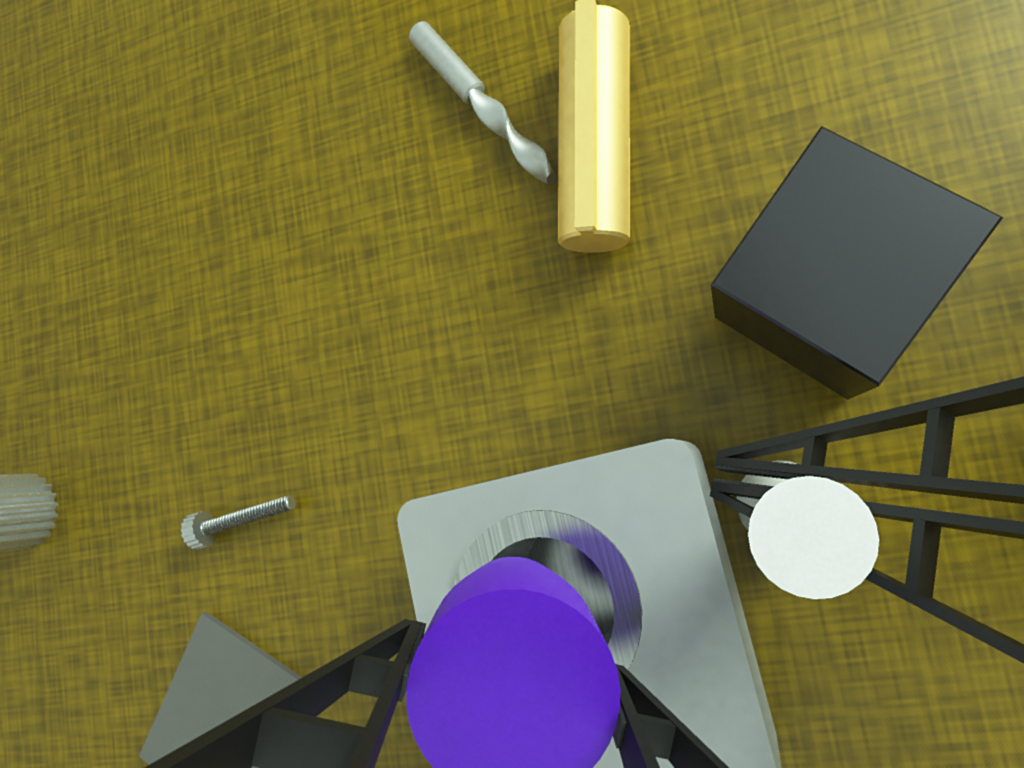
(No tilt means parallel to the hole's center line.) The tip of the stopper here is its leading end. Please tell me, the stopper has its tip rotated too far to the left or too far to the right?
Too far to the left.

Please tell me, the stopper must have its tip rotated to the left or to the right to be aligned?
To the right.

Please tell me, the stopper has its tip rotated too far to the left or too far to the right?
Too far to the left.

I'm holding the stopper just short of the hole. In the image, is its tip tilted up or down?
Up

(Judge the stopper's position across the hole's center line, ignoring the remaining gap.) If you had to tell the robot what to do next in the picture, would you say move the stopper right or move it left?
I'd say move it right.

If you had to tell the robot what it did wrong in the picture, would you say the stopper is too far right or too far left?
I'd say it's too far left.

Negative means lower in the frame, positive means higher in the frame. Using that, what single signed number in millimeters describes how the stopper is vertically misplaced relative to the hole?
+1.3 mm

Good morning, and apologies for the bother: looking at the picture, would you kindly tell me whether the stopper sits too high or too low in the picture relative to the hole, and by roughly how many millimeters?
Too high, by 1.3 mm

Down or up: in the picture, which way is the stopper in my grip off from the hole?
up
